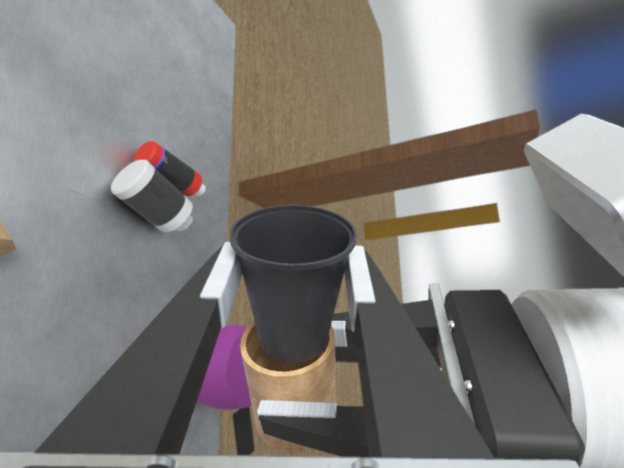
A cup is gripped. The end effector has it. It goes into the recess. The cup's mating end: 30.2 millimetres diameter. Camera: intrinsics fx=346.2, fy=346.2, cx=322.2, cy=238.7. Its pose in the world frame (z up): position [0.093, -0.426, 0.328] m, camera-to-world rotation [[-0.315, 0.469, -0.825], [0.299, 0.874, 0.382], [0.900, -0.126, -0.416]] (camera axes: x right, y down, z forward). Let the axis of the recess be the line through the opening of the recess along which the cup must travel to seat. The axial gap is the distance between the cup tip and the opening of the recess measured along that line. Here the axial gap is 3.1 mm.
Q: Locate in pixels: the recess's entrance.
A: (287, 337)

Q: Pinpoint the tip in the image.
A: (293, 336)

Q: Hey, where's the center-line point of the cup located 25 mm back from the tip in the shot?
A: (293, 292)

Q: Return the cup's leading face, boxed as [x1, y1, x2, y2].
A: [259, 313, 327, 363]

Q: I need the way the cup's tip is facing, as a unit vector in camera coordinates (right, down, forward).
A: [-0.04, 0.87, 0.49]

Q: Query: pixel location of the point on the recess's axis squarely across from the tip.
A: (287, 332)

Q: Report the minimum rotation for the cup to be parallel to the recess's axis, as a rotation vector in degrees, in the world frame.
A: [4, 0, 1]

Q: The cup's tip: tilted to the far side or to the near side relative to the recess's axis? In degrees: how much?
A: 1.0° to the far side

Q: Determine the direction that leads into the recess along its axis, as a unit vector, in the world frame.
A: [0.00, 0.96, -0.28]

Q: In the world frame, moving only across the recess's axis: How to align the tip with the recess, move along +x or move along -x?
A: -x

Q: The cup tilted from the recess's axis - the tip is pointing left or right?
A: left

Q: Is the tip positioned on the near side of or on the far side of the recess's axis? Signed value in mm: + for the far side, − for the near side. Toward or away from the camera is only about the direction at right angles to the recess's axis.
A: -3.1

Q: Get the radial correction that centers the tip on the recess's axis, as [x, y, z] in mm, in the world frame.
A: [-1.5, -1.1, -3.6]
